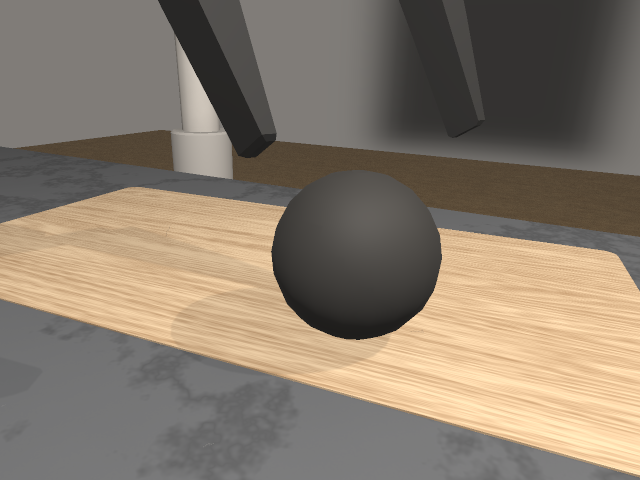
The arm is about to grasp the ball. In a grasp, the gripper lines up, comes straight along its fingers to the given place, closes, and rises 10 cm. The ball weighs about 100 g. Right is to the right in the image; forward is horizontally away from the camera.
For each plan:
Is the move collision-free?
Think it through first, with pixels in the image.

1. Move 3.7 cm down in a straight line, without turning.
Path of the gripper's tip: (382, 138) to (375, 233)
Height above the table: 8.2 cm to 4.6 cm
Nothing is in the way.
Answer: Yes.
